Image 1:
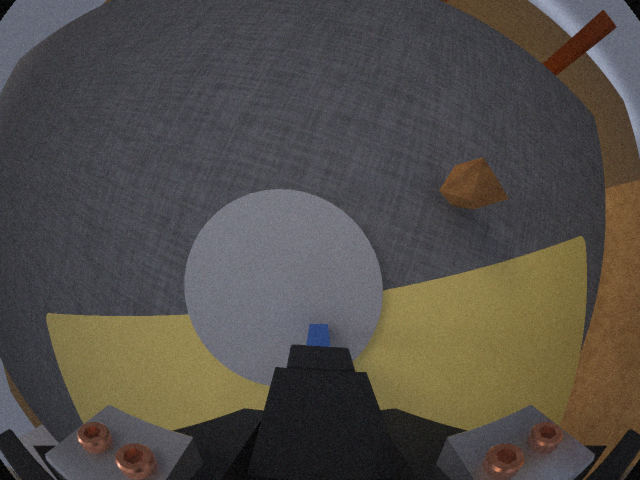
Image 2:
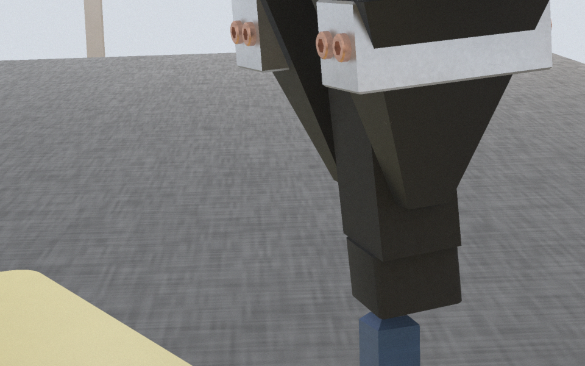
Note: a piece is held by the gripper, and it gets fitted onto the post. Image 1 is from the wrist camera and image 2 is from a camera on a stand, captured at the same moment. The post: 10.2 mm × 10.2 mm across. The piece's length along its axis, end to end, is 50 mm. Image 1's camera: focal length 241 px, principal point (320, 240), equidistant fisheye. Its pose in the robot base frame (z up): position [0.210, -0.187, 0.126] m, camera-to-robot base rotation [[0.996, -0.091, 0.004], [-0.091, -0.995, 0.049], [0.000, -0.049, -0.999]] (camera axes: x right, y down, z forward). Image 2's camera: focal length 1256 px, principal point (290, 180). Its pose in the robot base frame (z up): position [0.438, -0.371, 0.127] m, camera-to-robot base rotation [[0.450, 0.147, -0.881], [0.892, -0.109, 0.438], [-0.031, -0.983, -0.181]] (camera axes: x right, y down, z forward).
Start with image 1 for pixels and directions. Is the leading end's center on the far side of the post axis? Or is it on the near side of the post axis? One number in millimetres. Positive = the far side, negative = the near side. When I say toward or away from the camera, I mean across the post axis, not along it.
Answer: -4
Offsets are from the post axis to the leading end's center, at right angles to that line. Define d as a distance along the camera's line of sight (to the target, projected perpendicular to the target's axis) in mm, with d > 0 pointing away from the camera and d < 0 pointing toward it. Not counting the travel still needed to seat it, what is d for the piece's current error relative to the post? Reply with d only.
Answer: -4
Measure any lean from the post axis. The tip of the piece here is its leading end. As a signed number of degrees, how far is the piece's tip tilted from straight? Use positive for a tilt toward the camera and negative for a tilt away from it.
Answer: +6°
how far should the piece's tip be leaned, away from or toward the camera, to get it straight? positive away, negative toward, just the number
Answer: +6°
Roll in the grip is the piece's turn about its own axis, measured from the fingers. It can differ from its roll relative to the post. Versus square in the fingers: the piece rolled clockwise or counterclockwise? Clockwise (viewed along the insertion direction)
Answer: Clockwise
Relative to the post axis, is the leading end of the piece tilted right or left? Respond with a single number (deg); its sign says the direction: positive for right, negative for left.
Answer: -1
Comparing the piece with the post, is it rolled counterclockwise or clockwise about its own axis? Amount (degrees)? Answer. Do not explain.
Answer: Clockwise, 5°
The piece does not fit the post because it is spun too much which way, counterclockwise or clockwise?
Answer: clockwise
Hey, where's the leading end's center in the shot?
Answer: (317, 369)
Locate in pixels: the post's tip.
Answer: (317, 376)
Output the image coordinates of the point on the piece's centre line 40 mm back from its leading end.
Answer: (321, 465)
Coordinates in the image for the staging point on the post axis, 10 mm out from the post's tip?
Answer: (317, 391)
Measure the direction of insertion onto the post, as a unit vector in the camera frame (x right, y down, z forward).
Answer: [0.00, 0.05, 1.00]
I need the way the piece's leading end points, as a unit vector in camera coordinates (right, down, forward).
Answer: [-0.02, -0.05, 1.00]
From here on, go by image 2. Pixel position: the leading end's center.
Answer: (406, 298)
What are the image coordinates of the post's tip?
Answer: (388, 313)
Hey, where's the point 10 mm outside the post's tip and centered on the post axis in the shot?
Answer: (387, 270)
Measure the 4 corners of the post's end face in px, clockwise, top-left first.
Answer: (370, 311), (395, 308), (407, 315), (382, 319)
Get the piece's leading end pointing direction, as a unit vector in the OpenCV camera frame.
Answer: [0.11, 0.97, 0.24]
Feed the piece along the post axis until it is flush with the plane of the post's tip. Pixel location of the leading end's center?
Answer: (406, 310)
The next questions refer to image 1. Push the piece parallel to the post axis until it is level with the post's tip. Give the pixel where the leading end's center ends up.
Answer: (317, 366)
